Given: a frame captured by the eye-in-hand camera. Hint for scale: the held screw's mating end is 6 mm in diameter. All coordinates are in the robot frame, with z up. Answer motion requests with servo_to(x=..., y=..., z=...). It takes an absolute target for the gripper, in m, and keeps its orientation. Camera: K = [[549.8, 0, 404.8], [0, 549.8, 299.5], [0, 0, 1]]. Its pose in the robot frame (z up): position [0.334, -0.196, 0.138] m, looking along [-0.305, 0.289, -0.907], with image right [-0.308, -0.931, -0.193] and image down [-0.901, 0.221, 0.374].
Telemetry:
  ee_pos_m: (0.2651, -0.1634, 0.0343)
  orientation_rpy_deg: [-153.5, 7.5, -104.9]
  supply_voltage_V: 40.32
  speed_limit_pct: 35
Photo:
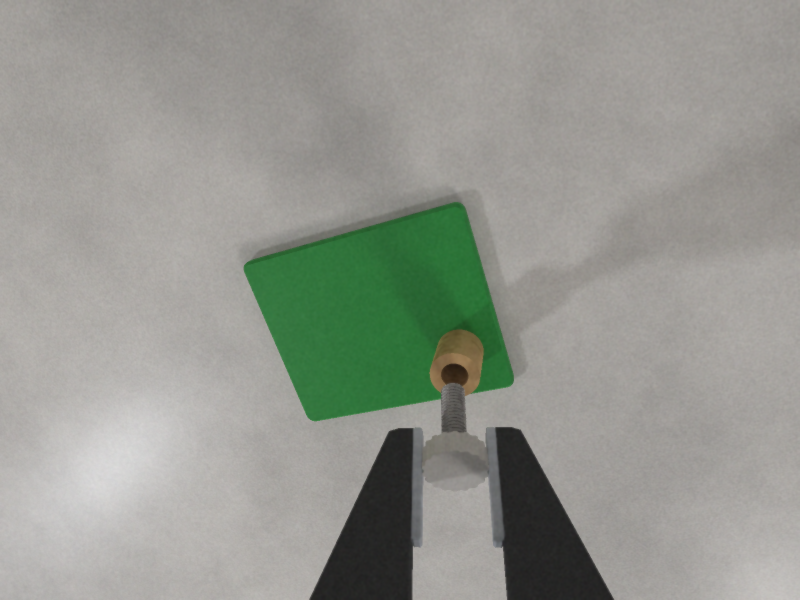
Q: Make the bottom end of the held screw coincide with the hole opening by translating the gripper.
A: servo_to(x=0.2669, y=-0.1639, z=0.0301)
